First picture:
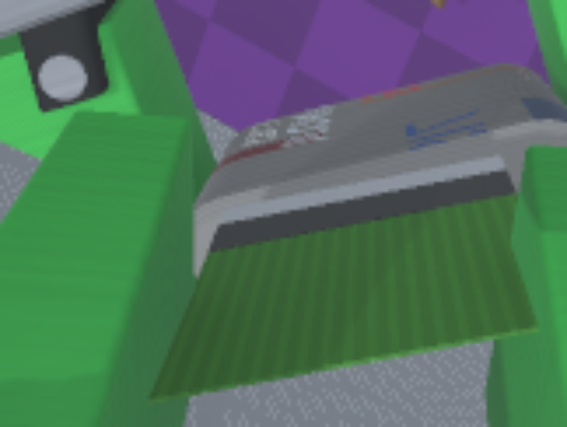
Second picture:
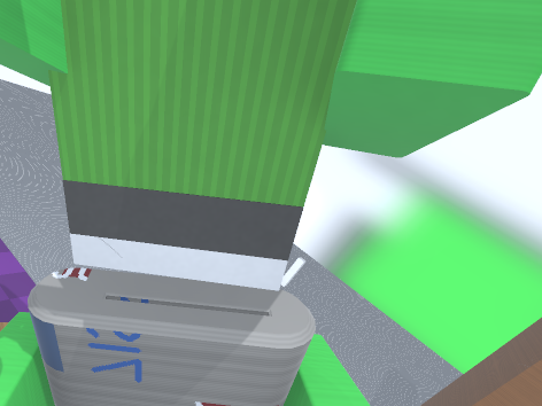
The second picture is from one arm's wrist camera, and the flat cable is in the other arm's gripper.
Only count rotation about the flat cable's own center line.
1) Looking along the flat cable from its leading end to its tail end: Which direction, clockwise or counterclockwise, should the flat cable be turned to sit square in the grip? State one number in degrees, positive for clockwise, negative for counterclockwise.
-16
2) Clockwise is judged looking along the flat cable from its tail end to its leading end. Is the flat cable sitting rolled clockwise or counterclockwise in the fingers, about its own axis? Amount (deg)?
Counterclockwise, 16 degrees
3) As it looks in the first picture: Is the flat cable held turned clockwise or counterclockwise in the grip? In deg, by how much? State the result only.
Counterclockwise, 16 degrees
